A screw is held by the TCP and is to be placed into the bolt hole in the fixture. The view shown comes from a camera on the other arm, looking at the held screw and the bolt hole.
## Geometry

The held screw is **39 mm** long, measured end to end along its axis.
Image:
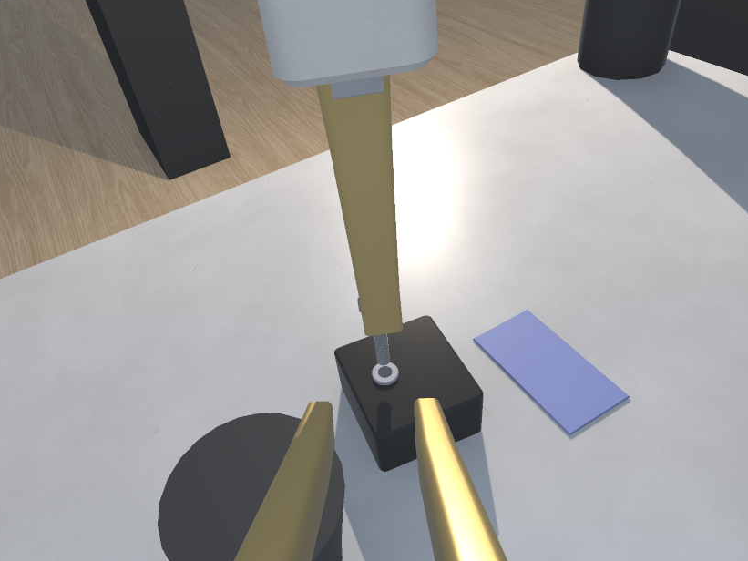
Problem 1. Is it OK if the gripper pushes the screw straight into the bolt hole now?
Yes. It's lined up and straight, so guide it straight in.
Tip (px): [383, 360]
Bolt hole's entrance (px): [385, 371]
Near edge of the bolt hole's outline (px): [385, 377]
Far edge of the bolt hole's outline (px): [384, 366]
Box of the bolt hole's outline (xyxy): [377, 366, 392, 377]
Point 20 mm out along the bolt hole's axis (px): [381, 343]
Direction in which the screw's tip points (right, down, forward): [0.12, 0.73, 0.67]
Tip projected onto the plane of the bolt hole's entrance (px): [385, 371]
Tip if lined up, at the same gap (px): [383, 360]
